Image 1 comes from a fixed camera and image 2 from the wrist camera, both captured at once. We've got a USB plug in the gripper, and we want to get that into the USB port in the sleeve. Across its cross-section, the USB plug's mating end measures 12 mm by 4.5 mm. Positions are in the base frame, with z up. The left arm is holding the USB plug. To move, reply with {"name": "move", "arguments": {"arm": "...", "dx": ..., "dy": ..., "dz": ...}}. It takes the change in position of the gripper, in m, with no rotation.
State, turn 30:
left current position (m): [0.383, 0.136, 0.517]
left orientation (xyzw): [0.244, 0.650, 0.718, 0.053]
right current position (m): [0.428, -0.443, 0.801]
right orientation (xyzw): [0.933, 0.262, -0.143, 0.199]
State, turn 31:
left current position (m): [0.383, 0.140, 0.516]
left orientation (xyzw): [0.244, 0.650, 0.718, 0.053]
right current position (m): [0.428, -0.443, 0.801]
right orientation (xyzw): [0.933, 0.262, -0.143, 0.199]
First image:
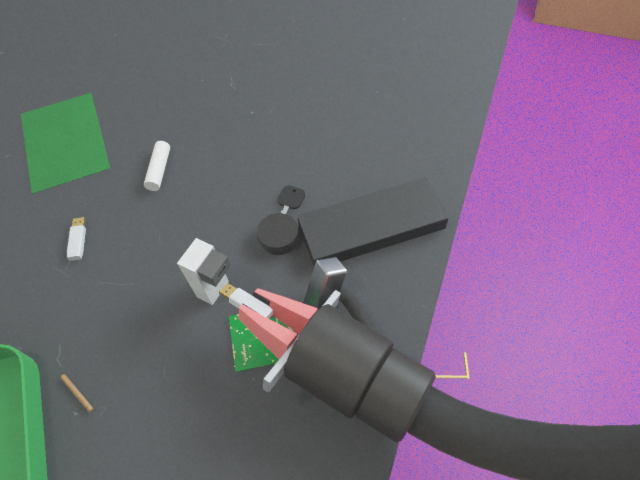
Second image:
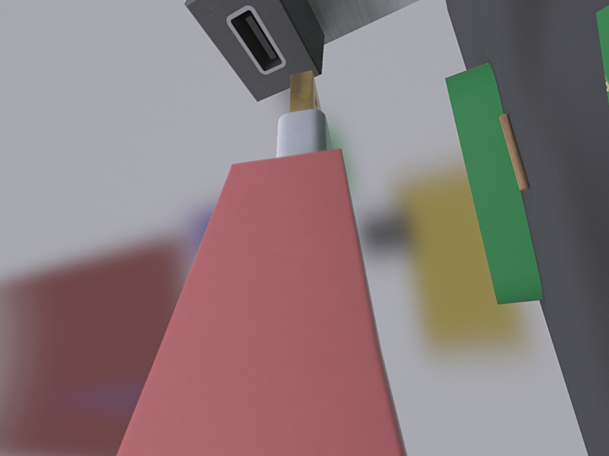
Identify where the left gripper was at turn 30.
[0.383, 0.136, 0.517]
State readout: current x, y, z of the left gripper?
[0.383, 0.140, 0.516]
